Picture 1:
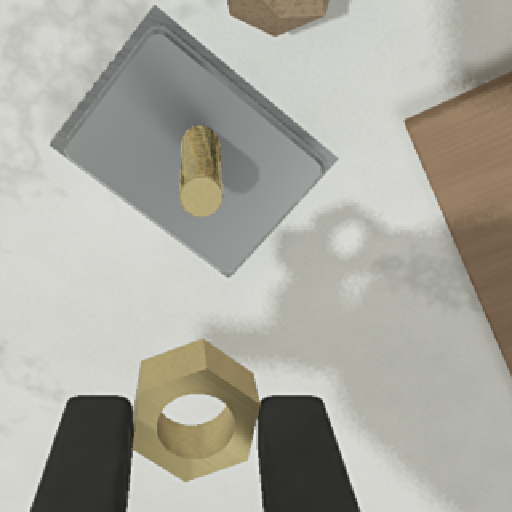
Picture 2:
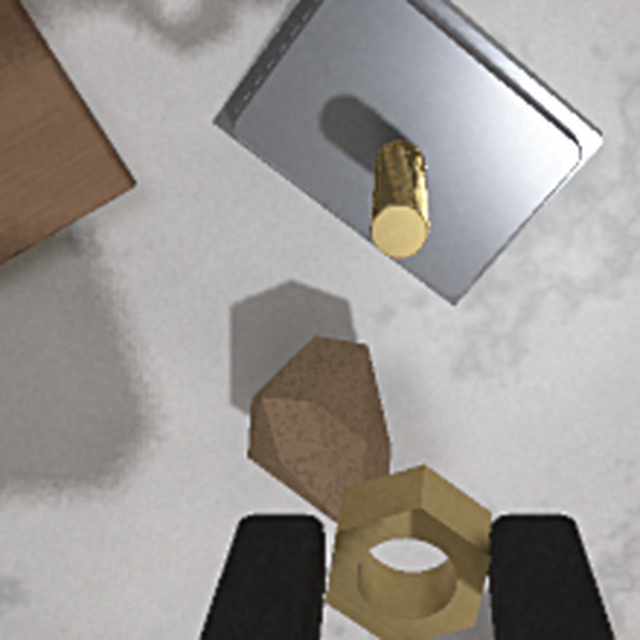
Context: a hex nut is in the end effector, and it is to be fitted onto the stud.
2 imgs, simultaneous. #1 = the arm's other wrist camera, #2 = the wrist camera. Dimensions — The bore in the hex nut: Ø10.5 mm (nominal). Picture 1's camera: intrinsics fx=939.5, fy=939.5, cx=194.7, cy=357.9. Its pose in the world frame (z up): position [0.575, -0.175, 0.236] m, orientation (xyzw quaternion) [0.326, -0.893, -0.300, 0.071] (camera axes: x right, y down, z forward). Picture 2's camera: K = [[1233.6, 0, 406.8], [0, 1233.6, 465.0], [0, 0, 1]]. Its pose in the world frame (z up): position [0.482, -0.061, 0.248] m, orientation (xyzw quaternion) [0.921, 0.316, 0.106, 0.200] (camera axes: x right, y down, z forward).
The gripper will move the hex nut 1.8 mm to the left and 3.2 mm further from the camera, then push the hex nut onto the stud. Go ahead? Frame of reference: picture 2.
No. That move goes the wrong way. Swing the hex nut's rear end 3.2 degrees to the right, pivoting on its leading end. Shift the hex nut 1.8 mm to the left and 3.2 mm nearer to the camera. Then guide it straight on.
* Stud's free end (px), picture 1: (201, 196)
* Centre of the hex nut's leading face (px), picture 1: (192, 394)
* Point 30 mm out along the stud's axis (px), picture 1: (202, 253)
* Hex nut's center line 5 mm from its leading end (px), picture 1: (194, 413)
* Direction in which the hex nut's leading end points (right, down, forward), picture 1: [-0.06, -0.49, 0.87]
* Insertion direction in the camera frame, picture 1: [0.00, -0.51, 0.86]
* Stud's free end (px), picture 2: (399, 232)
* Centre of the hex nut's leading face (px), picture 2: (410, 533)
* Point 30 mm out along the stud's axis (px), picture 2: (398, 303)
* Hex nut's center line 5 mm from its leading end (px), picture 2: (408, 560)
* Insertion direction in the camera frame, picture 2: [0.00, -0.51, 0.86]
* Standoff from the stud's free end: 85.3 mm
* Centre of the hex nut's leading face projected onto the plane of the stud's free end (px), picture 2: (409, 250)
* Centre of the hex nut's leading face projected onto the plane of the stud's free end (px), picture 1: (193, 182)
